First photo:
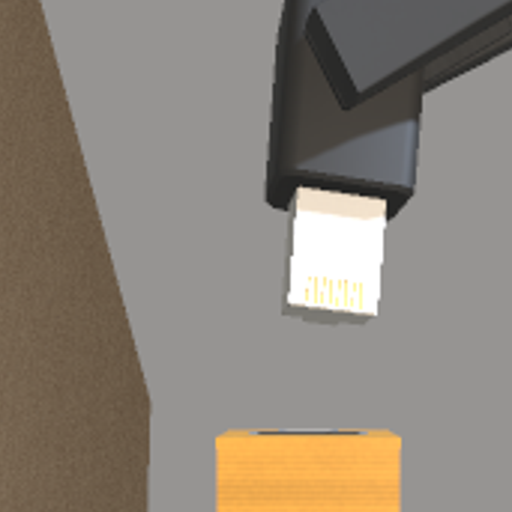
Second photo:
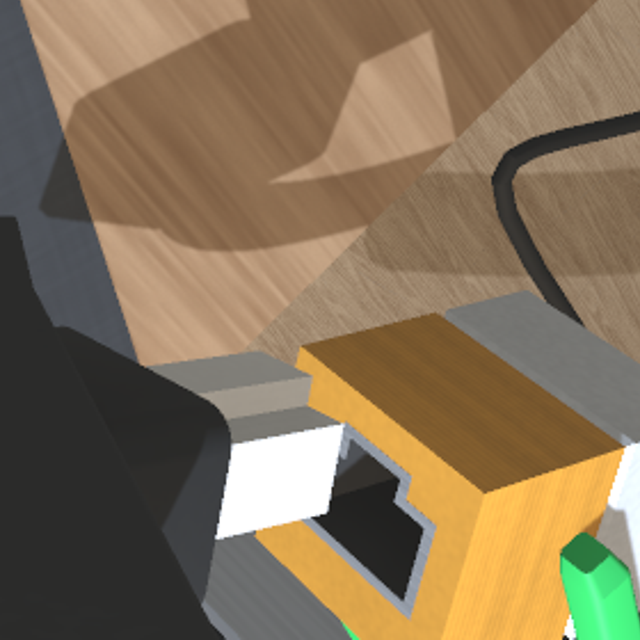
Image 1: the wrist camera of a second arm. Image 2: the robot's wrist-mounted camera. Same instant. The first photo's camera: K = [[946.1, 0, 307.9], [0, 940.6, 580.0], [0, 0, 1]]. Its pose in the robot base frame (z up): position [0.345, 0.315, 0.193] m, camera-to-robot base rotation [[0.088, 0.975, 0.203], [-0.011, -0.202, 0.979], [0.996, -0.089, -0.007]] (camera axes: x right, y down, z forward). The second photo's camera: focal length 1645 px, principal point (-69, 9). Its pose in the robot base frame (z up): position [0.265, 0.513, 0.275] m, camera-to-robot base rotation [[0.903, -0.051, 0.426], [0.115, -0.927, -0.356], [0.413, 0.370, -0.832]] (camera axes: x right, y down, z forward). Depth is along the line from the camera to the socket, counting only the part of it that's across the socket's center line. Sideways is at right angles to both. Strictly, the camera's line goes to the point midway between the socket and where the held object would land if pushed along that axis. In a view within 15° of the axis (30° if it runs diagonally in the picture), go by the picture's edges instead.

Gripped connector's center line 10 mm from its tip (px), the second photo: (178, 453)
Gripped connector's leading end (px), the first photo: (327, 315)
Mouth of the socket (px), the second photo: (359, 517)
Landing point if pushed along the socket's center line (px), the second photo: (421, 394)
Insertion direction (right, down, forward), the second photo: [0.86, -0.08, 0.50]
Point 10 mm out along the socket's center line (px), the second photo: (265, 547)
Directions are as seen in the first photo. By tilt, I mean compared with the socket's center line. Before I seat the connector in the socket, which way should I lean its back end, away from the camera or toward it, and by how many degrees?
Toward the camera, by 9 degrees.
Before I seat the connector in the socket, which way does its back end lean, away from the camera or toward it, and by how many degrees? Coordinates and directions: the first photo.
Away from the camera, by 9 degrees.
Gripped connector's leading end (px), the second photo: (274, 434)
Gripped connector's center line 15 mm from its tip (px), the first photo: (337, 201)
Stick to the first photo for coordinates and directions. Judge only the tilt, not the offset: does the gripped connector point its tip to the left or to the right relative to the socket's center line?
Left
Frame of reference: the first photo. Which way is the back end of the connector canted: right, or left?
It's canted right.
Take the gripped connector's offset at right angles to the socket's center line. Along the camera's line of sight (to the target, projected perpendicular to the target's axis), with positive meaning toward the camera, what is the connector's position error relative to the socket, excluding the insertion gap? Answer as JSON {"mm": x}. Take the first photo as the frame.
{"mm": -14}
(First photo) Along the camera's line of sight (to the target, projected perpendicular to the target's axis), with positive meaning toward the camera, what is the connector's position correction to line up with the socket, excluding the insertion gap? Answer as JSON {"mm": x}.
{"mm": 14}
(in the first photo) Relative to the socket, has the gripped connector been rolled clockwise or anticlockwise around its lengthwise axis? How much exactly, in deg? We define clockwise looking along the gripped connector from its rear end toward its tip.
11 degrees anticlockwise
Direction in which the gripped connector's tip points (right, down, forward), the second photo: [0.79, 0.03, 0.61]
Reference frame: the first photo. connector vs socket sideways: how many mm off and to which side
2 mm, right
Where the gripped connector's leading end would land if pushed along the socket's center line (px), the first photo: (327, 428)
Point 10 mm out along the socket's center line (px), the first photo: (308, 348)
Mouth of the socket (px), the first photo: (308, 433)
